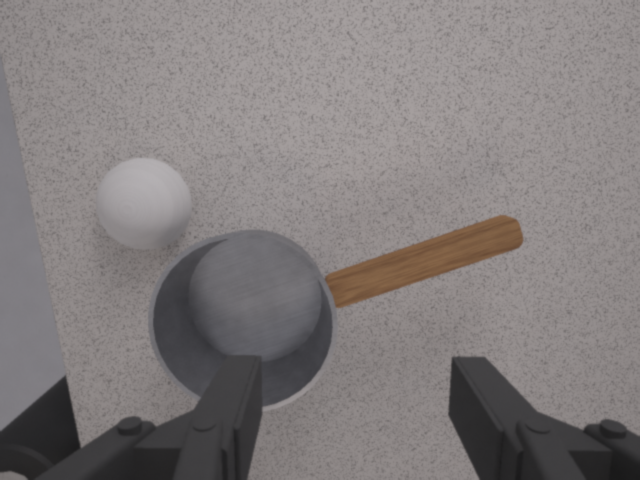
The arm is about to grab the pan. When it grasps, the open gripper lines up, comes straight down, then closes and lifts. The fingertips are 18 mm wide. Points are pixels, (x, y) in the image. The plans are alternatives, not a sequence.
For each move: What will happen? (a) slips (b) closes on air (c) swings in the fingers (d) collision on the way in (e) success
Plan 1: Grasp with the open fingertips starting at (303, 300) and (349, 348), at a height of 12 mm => c
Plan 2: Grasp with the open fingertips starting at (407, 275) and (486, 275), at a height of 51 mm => d
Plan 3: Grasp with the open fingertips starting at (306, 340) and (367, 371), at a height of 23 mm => e
